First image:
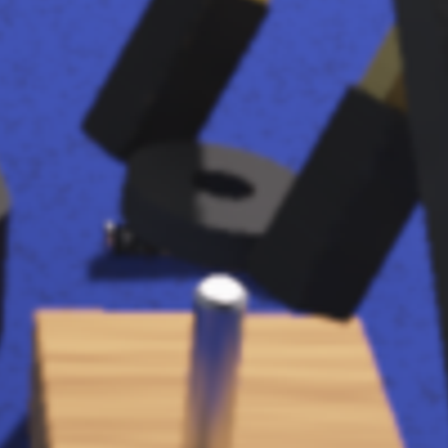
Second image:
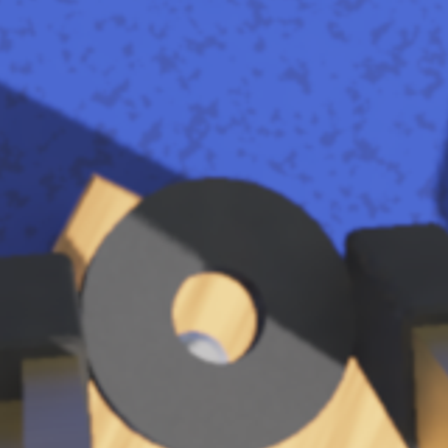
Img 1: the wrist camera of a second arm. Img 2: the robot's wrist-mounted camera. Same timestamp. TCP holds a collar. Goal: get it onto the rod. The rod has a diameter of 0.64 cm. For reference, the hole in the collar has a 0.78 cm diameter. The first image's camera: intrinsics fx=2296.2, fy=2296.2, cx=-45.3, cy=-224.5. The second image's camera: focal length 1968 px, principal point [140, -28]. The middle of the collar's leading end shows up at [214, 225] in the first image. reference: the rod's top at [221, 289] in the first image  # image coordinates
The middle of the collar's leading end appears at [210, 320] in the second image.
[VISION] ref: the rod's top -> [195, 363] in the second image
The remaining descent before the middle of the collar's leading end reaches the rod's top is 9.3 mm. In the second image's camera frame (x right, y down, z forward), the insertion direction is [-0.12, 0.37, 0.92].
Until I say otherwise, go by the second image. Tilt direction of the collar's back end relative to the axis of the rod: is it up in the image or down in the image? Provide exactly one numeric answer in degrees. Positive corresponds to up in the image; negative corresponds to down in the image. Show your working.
Leading end at [210, 320]
10 mm back along its center line: [229, 309]
If it were straight, that would be at [228, 294]
The difference has a component of 14.8 px down in the image
At about 12.21 px/mm, that's 14.8 / 12.21 = 1.2 mm
Its back end leans asin(1.2 / 10) = 7° that way, so its leading end points up in the image
Answer: -7
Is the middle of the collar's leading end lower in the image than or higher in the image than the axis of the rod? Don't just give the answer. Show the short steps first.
Leading end at [210, 320], rod at [195, 363]
Gap along the axis ≈ 9.3 mm
Pushed straight on, it lands at [194, 341]
Its miss has a component of 22.1 px up in the image
Scale that way ≈ 11.11 px/mm
Offset = 22.1 / 11.11 = 2.0 mm
Answer: Higher
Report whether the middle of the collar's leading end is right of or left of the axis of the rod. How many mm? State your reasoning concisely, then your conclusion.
Leading end at [210, 320], rod at [195, 363]
Gap along the axis ≈ 9.3 mm
Pushed straight on, it lands at [194, 341]
Its miss has a component of 1.4 px left
Scale that way ≈ 10.99 px/mm
Offset = 1.4 / 10.99 = 0.1 mm
Answer: 0.1 mm left
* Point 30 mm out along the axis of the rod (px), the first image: [243, 65]
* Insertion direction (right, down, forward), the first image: [-0.05, 0.94, 0.33]
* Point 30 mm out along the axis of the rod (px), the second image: [253, 289]
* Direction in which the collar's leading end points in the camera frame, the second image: [-0.13, 0.25, 0.96]
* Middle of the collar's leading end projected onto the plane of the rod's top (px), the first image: [208, 293]
